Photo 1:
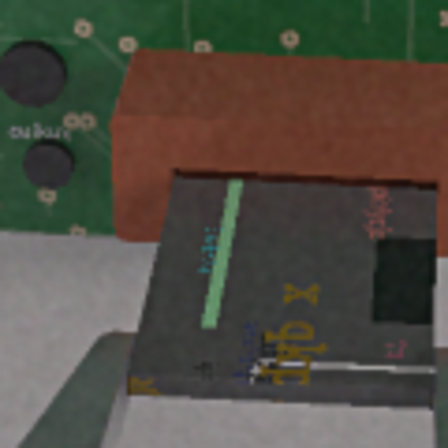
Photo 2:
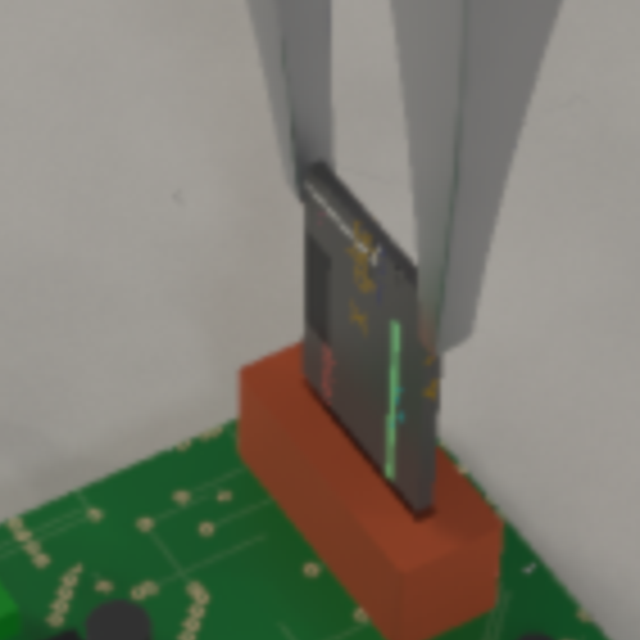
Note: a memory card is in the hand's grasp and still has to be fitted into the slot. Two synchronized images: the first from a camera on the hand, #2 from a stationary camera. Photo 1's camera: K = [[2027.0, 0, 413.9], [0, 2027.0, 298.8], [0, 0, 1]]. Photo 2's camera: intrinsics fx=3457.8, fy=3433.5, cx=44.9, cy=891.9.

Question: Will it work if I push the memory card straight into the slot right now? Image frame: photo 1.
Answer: Yes. It's lined up and straight, so push it straight in.
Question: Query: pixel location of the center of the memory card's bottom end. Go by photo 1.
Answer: (305, 193)
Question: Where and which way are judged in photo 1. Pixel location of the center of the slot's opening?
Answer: (304, 188)
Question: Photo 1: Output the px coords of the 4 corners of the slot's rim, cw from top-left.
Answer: (170, 168), (439, 181), (437, 207), (170, 194)
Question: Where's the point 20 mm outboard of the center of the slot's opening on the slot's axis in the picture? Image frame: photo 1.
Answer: (289, 304)
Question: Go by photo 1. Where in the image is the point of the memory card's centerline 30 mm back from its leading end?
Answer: (282, 378)
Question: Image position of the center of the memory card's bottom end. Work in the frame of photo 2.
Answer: (366, 438)
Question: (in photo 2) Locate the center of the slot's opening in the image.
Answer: (368, 446)
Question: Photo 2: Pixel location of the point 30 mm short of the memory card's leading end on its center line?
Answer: (374, 244)
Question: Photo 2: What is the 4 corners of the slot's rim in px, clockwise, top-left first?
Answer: (299, 381), (321, 371), (439, 513), (417, 523)
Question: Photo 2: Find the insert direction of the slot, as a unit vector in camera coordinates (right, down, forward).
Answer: [0.05, 0.57, 0.82]
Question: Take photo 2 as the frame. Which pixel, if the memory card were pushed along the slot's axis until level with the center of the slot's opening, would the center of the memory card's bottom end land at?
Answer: (366, 445)
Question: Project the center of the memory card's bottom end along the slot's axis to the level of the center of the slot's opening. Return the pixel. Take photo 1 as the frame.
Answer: (306, 187)
